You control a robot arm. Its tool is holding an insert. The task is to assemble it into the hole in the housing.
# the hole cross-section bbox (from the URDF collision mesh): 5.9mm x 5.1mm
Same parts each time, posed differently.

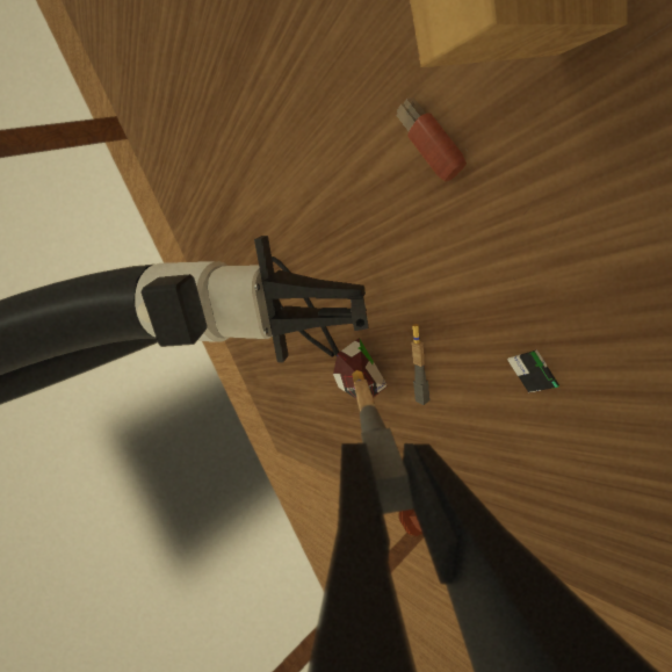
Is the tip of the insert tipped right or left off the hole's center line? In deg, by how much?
4.9° left
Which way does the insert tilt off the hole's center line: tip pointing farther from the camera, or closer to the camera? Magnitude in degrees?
8.8° farther
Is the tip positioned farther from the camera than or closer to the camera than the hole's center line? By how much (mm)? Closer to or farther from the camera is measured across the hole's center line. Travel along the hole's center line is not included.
2 mm closer
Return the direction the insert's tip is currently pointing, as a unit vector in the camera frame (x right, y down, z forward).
[-0.01, -0.24, 0.97]

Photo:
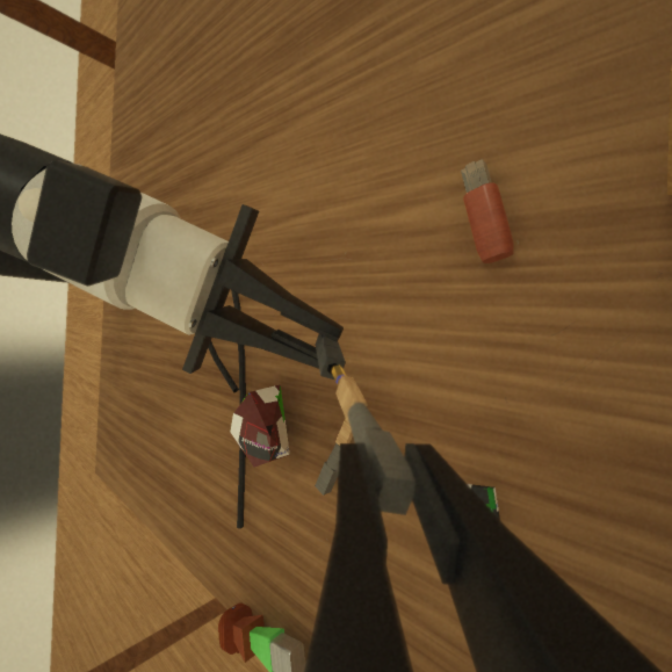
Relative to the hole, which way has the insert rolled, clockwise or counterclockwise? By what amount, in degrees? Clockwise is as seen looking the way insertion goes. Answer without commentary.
0.9° counterclockwise
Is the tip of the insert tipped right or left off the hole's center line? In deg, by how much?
3.7° left
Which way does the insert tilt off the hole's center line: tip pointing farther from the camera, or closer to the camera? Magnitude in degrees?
2.4° closer
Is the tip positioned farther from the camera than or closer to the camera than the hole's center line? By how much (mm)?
0 mm
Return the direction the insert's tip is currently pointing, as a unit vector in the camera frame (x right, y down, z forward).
[-0.14, -0.28, 0.95]

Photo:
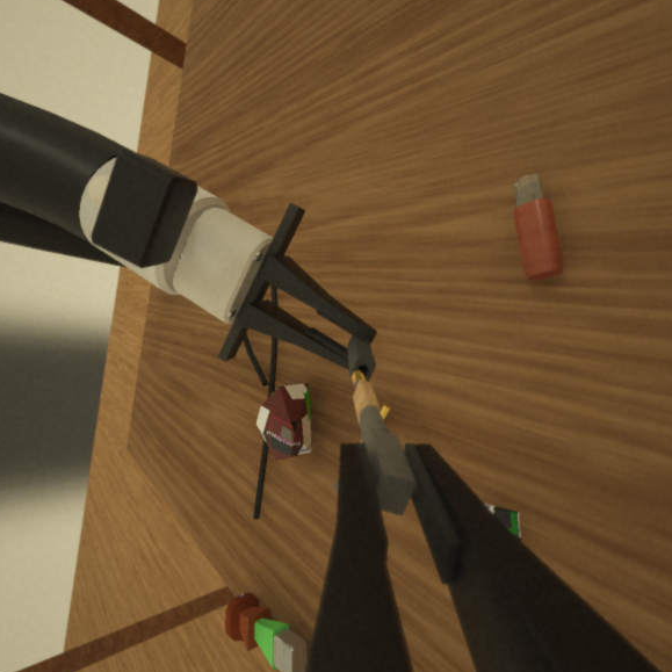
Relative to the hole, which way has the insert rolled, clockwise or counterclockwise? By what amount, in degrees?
2.9° counterclockwise
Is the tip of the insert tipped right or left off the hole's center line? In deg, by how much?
3.3° left
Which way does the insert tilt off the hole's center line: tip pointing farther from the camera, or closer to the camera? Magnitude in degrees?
0.0°
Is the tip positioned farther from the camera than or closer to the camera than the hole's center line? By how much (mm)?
1 mm farther
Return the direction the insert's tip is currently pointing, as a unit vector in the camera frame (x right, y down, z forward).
[-0.01, -0.24, 0.97]

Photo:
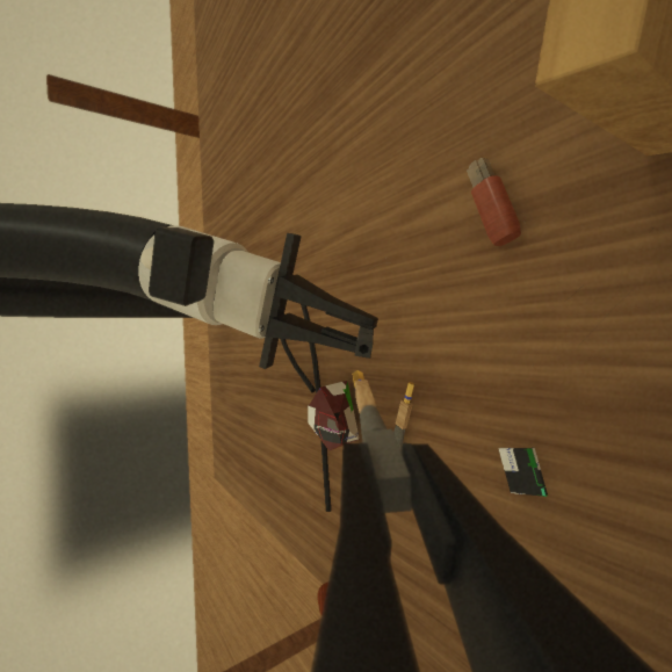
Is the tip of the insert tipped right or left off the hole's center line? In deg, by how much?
9.1° left
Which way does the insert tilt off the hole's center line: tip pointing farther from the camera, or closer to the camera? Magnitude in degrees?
0.3° closer
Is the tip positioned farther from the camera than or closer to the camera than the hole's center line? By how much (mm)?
0 mm
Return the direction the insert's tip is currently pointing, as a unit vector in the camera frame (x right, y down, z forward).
[-0.01, -0.24, 0.97]
